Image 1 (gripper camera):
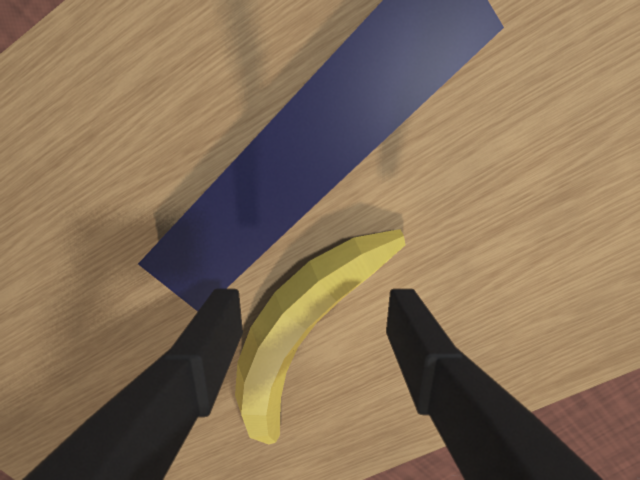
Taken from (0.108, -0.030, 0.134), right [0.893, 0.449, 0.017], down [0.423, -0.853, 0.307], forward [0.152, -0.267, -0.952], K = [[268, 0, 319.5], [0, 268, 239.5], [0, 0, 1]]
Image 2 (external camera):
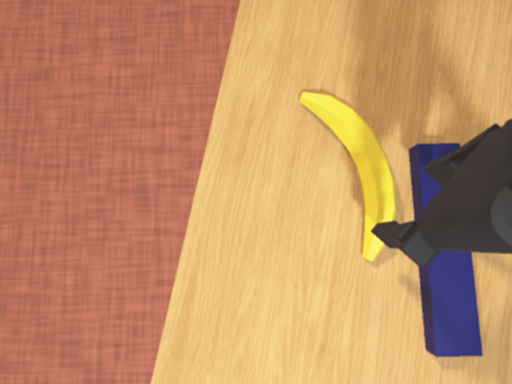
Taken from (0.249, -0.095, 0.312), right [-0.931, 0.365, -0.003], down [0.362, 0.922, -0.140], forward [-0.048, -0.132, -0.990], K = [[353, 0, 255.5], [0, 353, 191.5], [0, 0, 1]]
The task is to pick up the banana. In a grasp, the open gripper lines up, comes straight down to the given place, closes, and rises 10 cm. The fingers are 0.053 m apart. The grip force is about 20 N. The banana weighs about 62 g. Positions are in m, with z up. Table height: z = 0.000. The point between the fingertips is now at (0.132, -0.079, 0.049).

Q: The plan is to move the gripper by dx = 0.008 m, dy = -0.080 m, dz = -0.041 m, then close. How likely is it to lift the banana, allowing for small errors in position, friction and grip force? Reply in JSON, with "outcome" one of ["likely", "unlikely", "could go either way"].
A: {"outcome": "likely"}

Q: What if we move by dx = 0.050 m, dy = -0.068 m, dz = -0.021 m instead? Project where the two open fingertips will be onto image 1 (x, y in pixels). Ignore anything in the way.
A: (292, 426) and (391, 425)

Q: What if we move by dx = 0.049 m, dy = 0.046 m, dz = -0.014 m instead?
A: (411, 248) and (544, 248)

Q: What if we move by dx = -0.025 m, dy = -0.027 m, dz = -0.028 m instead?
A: (186, 302) and (298, 301)

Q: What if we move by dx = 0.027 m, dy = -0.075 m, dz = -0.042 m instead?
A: (255, 387) and (343, 386)

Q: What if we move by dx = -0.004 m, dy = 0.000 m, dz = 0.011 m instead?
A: (219, 326) and (383, 326)

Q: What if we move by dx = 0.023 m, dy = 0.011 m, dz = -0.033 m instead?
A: (313, 273) and (423, 273)
